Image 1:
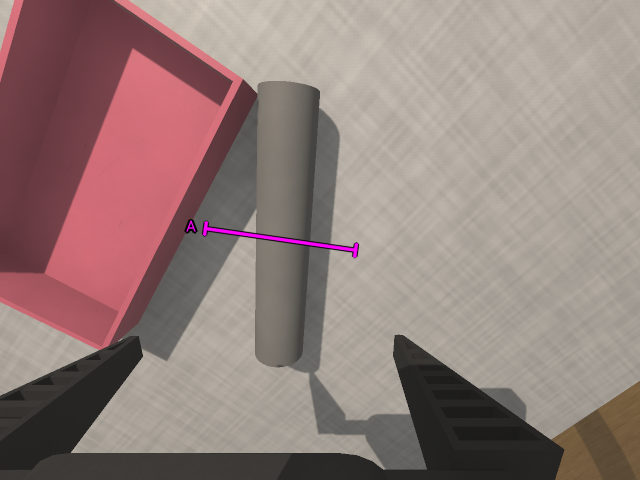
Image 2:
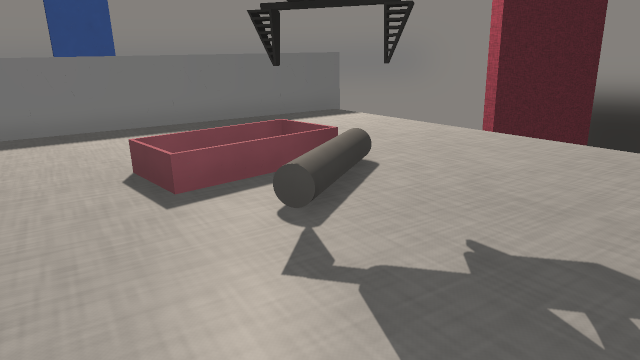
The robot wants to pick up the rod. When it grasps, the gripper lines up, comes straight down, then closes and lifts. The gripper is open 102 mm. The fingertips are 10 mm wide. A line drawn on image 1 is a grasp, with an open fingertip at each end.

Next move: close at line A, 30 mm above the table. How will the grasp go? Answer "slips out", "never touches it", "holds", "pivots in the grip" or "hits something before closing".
slips out
